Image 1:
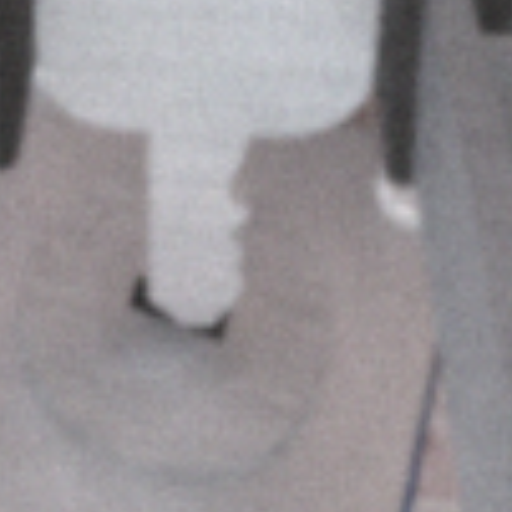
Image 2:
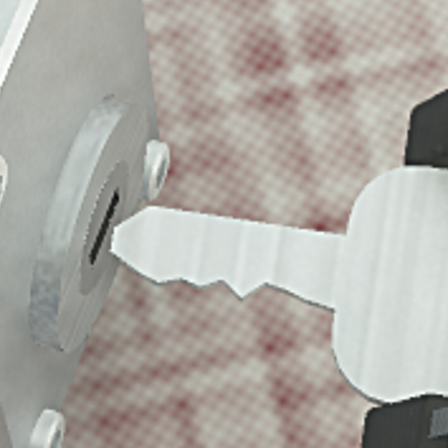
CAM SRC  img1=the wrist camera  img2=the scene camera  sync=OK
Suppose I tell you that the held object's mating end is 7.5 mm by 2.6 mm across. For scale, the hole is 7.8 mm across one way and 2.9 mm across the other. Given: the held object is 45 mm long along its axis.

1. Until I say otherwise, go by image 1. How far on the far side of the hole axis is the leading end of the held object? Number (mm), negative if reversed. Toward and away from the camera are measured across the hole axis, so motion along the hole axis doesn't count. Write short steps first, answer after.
Image 1: tip at x=197, y=310, hole at x=179, y=308
Image 2: tip at x=113, y=241, hole at x=103, y=227
Let g be the gap along the axis, d the offset away from image 1's camera, and s the offset to the right in image 1
s ≈ 1.3 mm
In image 1 it looks 0.3 mm out along the axis: 0.51 g + 0.86 d - 0.01 s = 0.3
In image 2 it looks 1.2 mm out along the axis: 0.98 g + 0.2 d - 0.08 s = 1.2
Solving: g = 1.4 mm, d = -0.5 mm
Answer: -0.5

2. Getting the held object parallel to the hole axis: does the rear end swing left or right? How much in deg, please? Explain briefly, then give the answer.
Tip at x=197, y=310
30 mm back along its center line: x=205, y=33
If it were straight, that would be at x=271, y=74
The difference has a component of 74.7 px left
At about 14.78 px/mm, that's 74.7 / 14.78 = 5.1 mm
Its rear end leans asin(5.1 / 30) = 10° that way, so its tip points right
Answer: 10° right

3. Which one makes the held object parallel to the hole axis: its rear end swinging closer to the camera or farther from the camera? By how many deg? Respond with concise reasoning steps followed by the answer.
Tip at x=197, y=310
30 mm back along its center line: x=205, y=33
If it were straight, that would be at x=271, y=74
The difference has a component of 21.5 px farther from the camera
At about 11.99 px/mm, that's 21.5 / 11.99 = 1.8 mm
Its rear end leans asin(1.8 / 30) = 3° that way, so its tip points closer to the camera
Answer: 3° closer

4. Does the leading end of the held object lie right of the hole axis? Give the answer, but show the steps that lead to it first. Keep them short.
Tip at x=197, y=310, hole at x=179, y=308
Gap along the axis ≈ 1.5 mm
Pushed straight in, it lands at x=194, y=320
Its miss has a component of 17.3 px right
Scale that way ≈ 12.94 px/mm
Offset = 17.3 / 12.94 = 1.3 mm
Answer: yes

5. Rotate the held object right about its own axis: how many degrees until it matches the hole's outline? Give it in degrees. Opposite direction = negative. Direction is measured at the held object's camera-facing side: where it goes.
-14

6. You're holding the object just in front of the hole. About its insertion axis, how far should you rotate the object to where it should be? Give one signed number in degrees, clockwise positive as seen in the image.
+14°
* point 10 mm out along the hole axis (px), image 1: x=201, y=237
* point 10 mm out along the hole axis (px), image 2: x=201, y=256
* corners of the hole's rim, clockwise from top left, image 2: x=116, y=186, x=118, y=199, x=91, y=269, x=88, y=256
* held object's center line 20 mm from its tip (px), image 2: x=319, y=273
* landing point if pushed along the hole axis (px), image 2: x=98, y=237

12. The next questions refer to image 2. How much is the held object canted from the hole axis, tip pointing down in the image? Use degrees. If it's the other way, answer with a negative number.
+8

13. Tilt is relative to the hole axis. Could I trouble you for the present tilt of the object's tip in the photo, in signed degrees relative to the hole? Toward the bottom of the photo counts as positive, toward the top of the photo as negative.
+8°

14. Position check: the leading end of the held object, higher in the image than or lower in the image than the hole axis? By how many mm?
1.0 mm lower

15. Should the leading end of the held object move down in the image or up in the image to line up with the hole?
up
